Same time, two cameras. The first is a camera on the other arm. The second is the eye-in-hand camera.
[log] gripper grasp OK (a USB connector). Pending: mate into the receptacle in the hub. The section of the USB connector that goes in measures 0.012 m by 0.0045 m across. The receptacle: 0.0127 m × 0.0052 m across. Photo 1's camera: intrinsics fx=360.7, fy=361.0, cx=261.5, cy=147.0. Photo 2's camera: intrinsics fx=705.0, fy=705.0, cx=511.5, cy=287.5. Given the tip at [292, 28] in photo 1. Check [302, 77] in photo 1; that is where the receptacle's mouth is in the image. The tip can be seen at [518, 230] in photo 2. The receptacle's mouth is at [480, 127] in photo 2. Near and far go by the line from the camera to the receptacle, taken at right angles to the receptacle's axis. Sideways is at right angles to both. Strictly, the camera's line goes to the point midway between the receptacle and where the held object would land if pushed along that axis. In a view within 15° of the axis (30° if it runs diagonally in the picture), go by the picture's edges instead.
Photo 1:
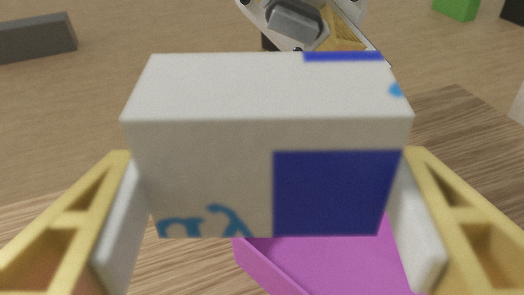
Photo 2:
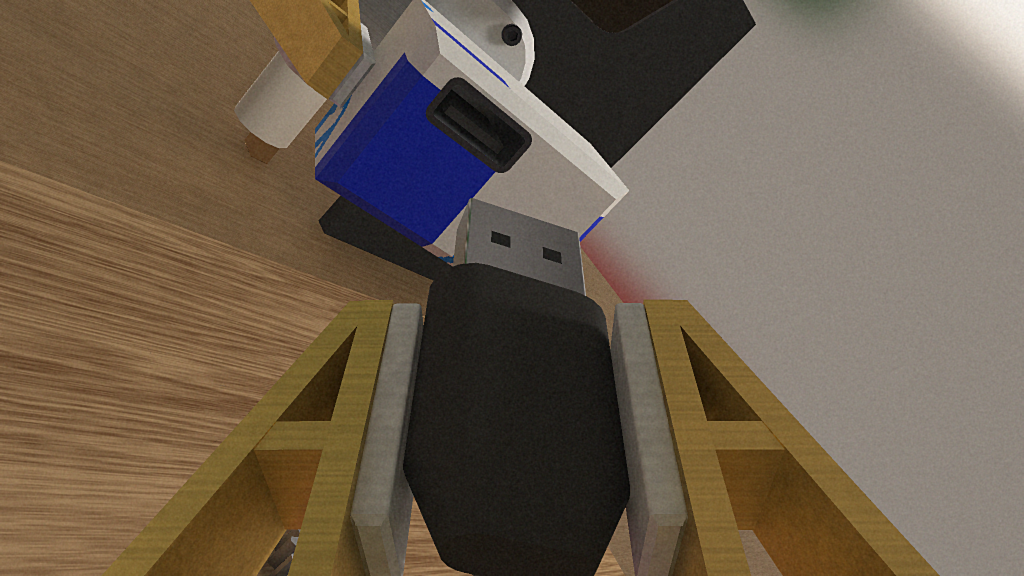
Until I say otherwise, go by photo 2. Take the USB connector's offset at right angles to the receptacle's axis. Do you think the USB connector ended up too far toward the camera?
No
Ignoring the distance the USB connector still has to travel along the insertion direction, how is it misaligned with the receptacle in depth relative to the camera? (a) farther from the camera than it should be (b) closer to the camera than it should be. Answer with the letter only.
a
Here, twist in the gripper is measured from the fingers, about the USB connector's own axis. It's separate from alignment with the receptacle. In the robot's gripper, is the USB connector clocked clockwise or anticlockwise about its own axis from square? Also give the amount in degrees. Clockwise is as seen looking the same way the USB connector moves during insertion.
21 deg clockwise
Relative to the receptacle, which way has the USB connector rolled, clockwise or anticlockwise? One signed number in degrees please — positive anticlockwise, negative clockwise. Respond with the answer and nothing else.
+22
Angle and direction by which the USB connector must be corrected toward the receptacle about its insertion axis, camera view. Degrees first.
22° clockwise
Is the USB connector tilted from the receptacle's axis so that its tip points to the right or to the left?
Right
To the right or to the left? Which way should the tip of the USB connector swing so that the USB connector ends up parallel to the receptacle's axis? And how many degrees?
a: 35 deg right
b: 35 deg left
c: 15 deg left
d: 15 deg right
c
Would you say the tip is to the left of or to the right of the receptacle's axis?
Left
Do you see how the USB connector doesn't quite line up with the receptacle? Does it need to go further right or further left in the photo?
It needs to go further right.
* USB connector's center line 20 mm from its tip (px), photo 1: [294, 17]
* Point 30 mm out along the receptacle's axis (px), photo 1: [291, 16]
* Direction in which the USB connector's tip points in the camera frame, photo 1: [-0.11, 0.46, -0.88]
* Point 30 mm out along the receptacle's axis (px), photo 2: [538, 237]
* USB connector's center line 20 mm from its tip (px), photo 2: [518, 372]
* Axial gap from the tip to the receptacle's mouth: 26 mm
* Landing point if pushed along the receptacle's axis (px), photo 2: [472, 136]
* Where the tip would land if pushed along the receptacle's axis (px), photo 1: [301, 85]
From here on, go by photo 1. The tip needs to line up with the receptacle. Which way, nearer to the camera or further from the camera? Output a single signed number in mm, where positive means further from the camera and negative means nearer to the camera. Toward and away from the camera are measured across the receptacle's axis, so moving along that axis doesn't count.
-2
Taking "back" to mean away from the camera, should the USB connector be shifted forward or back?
forward
